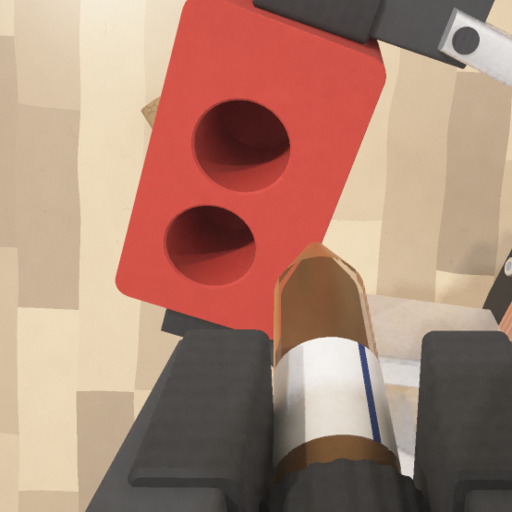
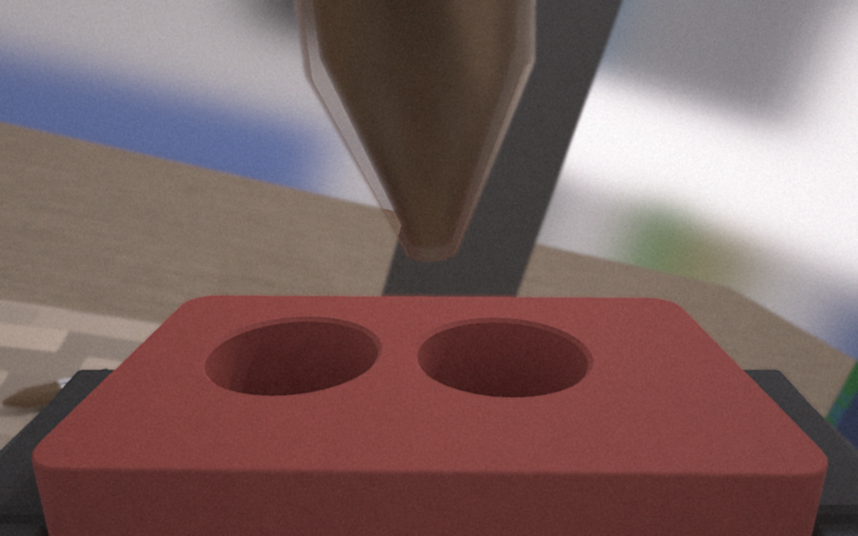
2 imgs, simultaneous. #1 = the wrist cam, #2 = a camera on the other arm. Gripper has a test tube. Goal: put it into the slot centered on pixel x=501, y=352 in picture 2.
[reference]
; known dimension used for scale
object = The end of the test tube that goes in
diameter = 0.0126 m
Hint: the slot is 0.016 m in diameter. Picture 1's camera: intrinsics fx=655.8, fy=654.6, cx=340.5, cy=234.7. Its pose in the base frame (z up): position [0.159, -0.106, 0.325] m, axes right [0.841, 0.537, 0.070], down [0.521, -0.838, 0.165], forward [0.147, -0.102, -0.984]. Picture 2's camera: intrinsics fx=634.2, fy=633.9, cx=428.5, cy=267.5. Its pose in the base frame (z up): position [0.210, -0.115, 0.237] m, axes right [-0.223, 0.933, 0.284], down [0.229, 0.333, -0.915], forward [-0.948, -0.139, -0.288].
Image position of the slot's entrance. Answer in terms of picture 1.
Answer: (242, 148)

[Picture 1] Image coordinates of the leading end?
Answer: (315, 250)

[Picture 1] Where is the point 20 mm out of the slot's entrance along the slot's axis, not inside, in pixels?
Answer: (221, 192)

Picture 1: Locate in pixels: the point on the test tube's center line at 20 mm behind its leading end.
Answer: (323, 335)

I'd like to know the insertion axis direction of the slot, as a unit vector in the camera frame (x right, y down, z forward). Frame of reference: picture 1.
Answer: [0.01, -0.43, 0.90]

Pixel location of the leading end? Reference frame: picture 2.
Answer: (431, 251)

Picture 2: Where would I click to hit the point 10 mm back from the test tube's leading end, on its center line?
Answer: (420, 89)

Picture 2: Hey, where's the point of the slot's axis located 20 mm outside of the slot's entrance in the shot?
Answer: (510, 137)

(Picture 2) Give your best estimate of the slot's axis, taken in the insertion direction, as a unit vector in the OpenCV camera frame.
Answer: [0.00, 0.95, 0.32]

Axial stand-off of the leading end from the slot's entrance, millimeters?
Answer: 15 mm

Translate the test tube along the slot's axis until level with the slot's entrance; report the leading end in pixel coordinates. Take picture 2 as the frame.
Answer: (431, 451)

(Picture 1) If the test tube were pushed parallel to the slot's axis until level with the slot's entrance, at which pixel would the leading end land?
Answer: (319, 212)

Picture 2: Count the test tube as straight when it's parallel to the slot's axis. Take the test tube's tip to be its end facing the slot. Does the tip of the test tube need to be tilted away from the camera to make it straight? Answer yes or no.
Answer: no

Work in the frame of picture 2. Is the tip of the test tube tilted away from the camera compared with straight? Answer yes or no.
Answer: yes

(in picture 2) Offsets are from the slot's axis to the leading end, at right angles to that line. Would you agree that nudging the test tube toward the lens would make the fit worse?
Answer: Yes

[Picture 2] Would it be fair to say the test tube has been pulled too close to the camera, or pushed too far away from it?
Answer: pulled

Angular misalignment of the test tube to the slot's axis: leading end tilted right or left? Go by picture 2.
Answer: Right
